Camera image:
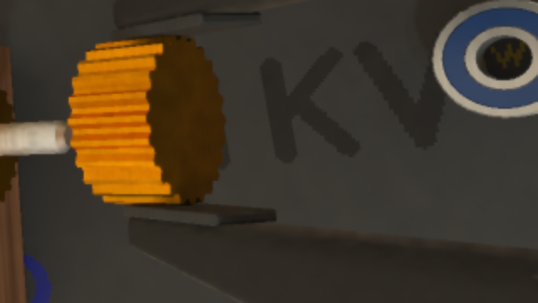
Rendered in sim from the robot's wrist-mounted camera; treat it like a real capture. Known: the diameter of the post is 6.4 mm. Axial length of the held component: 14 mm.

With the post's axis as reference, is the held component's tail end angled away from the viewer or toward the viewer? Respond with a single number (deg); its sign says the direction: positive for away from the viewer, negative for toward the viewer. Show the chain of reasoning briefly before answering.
If it were straight, the held component would be seen about 66° from end-on
It's seen about 61° from end-on
Its tail end leans 66 - 61 = 5° toward the viewer, so its leading end points away from the viewer
=> -5

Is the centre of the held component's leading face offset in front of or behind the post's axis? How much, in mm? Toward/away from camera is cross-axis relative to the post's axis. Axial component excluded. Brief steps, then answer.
Leading end at [112, 122], post at [68, 136]
Gap along the axis ≈ 10.1 mm
Pushed straight on, it lands at [61, 125]
Its miss has a component of 6.6 px toward the viewer
Scale that way ≈ 2.42 px/mm
Offset = 6.6 / 2.42 = 2.7 mm
=> In front, 2.7 mm

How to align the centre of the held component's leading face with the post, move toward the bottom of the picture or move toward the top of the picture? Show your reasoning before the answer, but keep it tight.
Leading end at [112, 122], post at [68, 136]
Gap along the axis ≈ 10.1 mm
Pushed straight on, it lands at [61, 125]
Its miss has a component of 11.5 px toward the top of the picture
Scale that way ≈ 5.15 px/mm
Offset = 11.5 / 5.15 = 2.2 mm
=> Down

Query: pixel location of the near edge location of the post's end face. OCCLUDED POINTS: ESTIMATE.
[64, 136]

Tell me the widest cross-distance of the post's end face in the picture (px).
20 px

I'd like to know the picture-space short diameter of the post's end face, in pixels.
9 px

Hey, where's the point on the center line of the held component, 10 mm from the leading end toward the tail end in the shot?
[164, 120]

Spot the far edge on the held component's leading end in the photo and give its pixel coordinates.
[148, 121]

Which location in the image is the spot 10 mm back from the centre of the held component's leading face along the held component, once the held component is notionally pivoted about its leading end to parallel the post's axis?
[166, 119]
